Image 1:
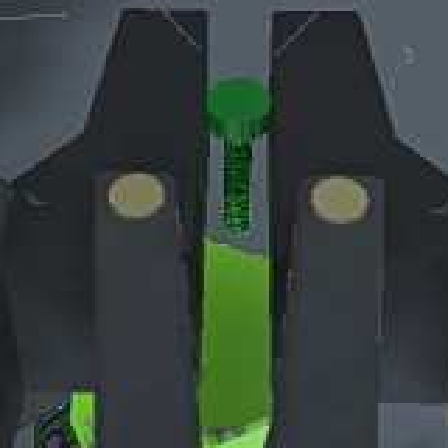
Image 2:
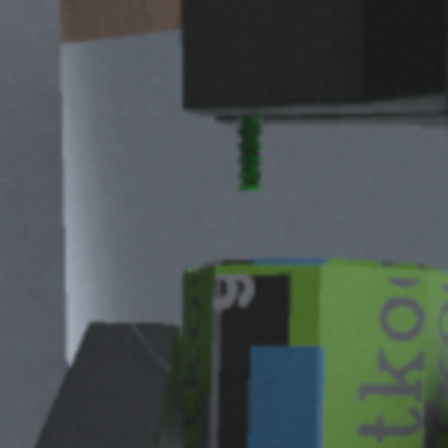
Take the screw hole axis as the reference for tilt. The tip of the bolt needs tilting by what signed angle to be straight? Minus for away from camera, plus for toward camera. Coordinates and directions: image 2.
+8°

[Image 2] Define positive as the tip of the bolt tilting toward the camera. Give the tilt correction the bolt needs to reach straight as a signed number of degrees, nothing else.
8

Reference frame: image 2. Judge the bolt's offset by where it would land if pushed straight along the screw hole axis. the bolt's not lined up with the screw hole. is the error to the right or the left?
to the left

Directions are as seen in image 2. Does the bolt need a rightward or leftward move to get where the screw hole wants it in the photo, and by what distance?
Rightward, 13 mm

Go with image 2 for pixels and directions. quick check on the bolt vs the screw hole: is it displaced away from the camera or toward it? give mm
away from the camera, 5 mm

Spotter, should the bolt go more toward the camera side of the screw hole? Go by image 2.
Yes
